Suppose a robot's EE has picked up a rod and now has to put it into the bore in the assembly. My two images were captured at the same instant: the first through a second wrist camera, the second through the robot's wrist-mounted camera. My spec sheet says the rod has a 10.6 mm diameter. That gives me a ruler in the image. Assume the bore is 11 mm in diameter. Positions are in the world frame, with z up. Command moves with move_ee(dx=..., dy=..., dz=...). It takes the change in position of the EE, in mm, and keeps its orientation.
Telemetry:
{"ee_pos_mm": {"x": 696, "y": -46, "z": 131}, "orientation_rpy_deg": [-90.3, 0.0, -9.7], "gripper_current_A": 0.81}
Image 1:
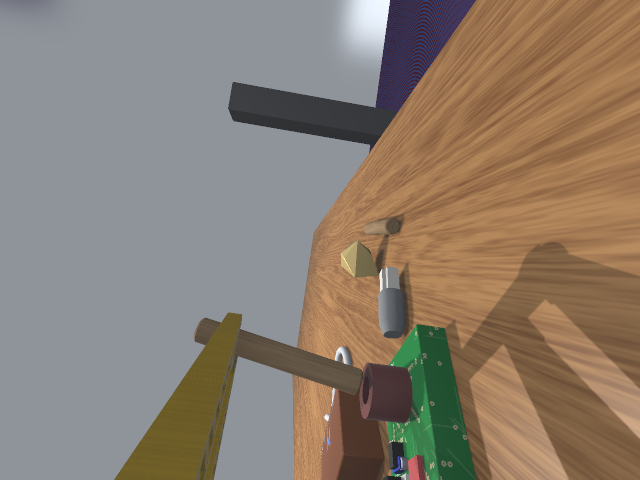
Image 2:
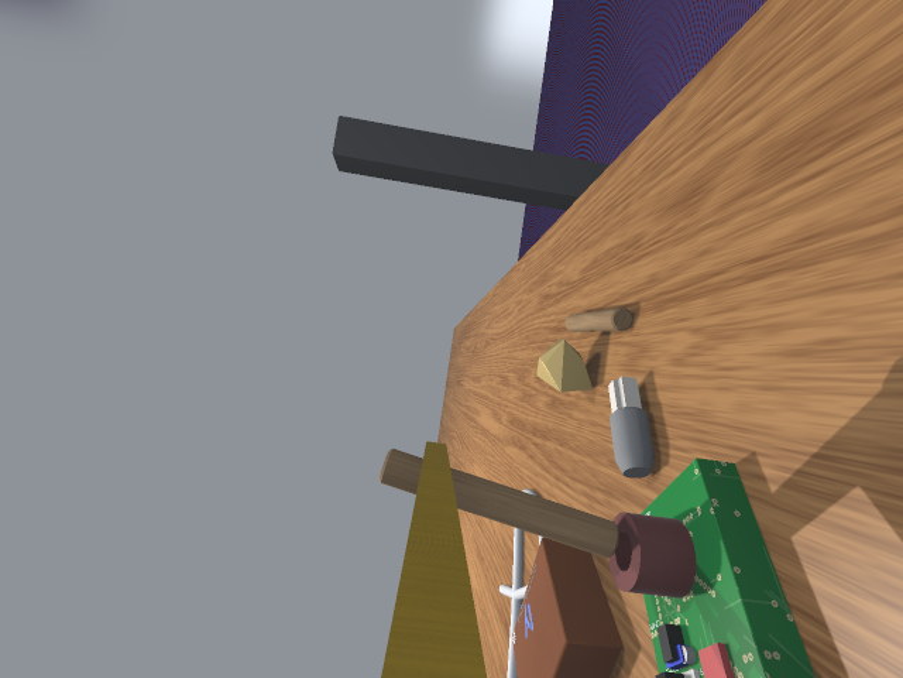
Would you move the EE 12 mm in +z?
move_ee(dx=0, dy=0, dz=12)
